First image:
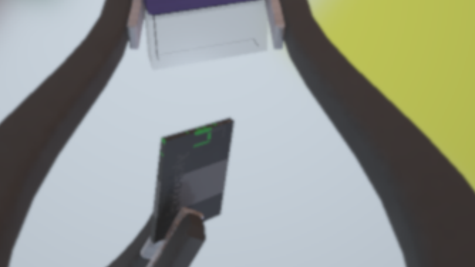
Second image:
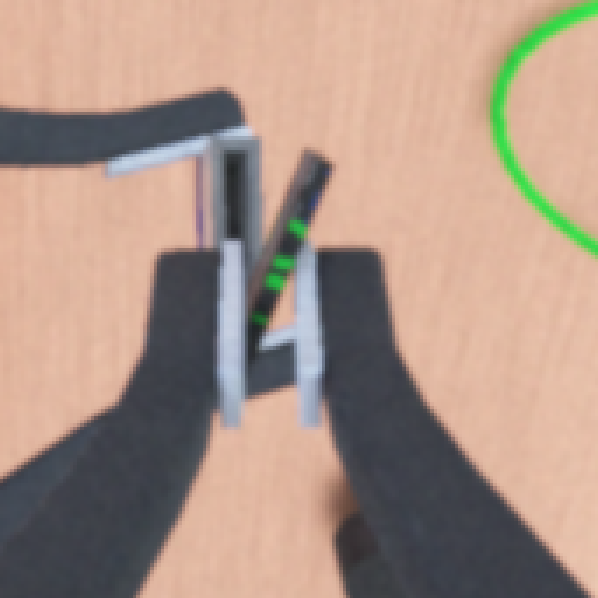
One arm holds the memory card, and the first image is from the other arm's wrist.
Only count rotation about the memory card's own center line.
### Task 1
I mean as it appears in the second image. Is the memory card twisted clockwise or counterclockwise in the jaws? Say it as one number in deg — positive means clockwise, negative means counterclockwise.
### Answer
23
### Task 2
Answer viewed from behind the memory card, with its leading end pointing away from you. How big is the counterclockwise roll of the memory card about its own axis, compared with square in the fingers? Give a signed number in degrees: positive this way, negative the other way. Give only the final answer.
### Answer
-23
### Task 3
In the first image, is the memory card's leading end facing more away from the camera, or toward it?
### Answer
Toward
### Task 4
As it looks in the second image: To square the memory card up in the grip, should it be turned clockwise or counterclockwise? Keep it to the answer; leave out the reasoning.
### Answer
Counterclockwise
